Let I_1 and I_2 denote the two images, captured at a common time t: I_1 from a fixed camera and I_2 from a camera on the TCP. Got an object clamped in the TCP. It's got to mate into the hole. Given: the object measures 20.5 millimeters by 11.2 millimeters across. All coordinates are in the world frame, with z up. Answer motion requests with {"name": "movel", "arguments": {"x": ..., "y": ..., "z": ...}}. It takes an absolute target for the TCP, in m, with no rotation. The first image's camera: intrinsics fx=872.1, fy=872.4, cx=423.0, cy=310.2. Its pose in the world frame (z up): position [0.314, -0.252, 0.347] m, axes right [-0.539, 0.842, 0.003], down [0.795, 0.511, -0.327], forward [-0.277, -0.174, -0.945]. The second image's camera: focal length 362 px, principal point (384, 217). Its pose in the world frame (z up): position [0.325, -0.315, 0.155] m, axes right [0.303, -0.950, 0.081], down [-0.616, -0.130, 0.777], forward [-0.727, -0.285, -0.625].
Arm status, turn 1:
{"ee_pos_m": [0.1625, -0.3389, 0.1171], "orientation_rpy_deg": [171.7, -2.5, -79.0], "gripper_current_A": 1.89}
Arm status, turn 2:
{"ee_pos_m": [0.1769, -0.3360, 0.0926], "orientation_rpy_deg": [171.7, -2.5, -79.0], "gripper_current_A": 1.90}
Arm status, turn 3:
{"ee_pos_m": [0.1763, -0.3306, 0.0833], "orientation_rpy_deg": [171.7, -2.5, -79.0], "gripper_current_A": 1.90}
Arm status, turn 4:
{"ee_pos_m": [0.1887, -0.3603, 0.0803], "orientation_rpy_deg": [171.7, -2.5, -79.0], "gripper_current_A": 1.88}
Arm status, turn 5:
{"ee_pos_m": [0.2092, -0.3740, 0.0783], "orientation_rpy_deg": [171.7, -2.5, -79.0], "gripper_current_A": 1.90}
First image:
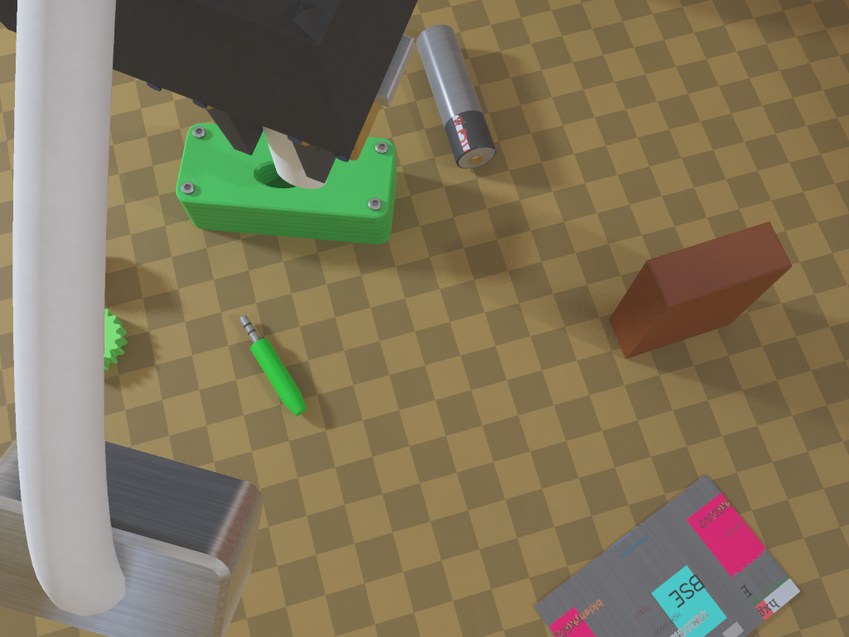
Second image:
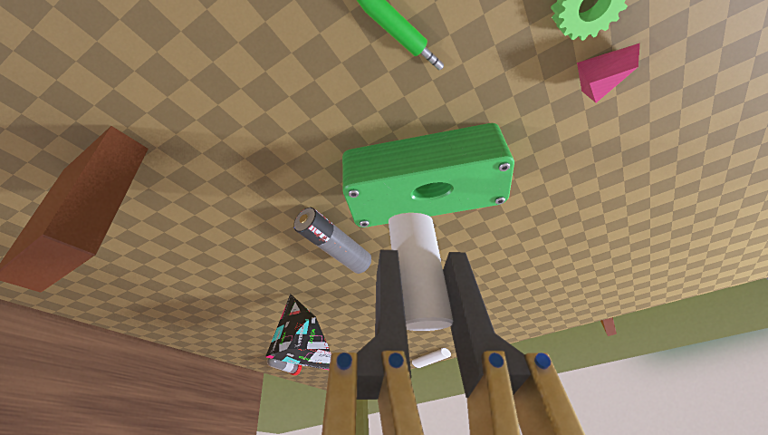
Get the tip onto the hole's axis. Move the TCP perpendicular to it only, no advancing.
{"name": "movel", "arguments": {"x": 0.2048, "y": -0.3915, "z": 0.0783}}

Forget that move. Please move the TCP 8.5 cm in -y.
{"name": "movel", "arguments": {"x": 0.2092, "y": -0.4590, "z": 0.0783}}

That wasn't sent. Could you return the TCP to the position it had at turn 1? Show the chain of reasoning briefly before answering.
Now at [0.2092, -0.3740, 0.0783]
Move by [-0.0467, 0.0351, 0.0388]
x: 0.2092 - 0.0467 = 0.1625
y: -0.3740 + 0.0351 = -0.3389
z: 0.0783 + 0.0388 = 0.1171
Final answer: {"name": "movel", "arguments": {"x": 0.1625, "y": -0.3389, "z": 0.1171}}
